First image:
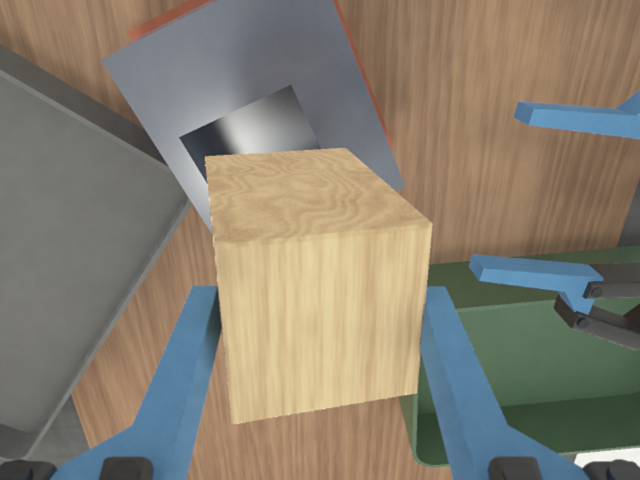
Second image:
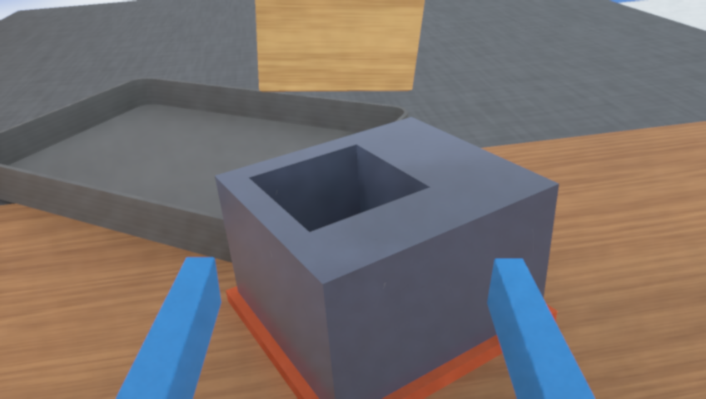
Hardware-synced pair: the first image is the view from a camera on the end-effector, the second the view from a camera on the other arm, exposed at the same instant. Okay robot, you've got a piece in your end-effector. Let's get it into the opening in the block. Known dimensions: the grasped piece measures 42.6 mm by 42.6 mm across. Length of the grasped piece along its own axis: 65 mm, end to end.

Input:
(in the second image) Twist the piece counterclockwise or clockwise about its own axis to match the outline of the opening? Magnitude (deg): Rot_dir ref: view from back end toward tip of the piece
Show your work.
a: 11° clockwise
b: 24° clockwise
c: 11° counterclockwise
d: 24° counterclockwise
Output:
Across its tip, its midline runs from (261, 59) to (394, 59)
Matched to the opening, that would run from (268, 72) to (383, 48)
So it's rolled about 24° clockwise
So: d

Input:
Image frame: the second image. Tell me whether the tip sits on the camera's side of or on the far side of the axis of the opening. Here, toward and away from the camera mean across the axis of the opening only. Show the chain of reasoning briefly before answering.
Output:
The second image: tip at (329, 59), opening at (336, 182)
The first image: tip at (279, 217), opening at (262, 165)
Let g be the gap along the axis, d the offset away from the second image's camera, and s the offset to the right in the second image
s ≈ 1.0 mm
In the second image it looks 37.6 mm out along the axis: 0.89 g + 0.46 d = 37.6
In the first image it looks 7.1 mm across the axis (right is positive): -1.0 d - 0.08 s = 7.1
Solving: g = 46.0 mm, d = -7.2 mm
So: camera's side

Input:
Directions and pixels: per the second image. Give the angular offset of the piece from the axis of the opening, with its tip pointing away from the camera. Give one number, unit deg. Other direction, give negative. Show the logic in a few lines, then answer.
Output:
If it were straight, the piece would be seen about 75° from end-on
It's seen about 65° from end-on
Its back end leans 75 - 65 = 10° towards the camera, so its tip points away from the camera
So: 10

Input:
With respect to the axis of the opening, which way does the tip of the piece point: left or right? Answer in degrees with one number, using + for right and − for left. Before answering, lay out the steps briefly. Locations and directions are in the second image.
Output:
Tip at (329, 59)
10 mm back along its center line: (330, 27)
If it were straight, that would be at (326, 26)
The difference has a component of 3.7 px right
At about 3.37 px/mm, that's 3.7 / 3.37 = 1.1 mm
Its back end leans asin(1.1 / 10) = 6° that way, so its tip points left
So: -6

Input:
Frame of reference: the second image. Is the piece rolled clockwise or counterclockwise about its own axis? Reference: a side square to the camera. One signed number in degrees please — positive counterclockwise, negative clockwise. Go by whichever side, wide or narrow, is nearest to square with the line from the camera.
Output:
7
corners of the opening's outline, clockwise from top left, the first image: (178, 137), (291, 84), (340, 191), (238, 235)
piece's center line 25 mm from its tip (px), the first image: (293, 249)
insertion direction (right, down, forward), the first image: [-0.06, -0.50, 0.87]
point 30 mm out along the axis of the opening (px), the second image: (329, 102)
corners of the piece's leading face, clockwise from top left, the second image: (260, 32), (382, 33), (408, 90), (262, 91)
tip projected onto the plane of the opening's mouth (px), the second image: (339, 191)
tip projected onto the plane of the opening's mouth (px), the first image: (280, 164)

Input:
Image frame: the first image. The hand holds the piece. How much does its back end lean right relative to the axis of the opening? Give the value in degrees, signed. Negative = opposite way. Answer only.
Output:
9

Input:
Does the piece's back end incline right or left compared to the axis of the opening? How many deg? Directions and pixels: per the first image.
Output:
9° right
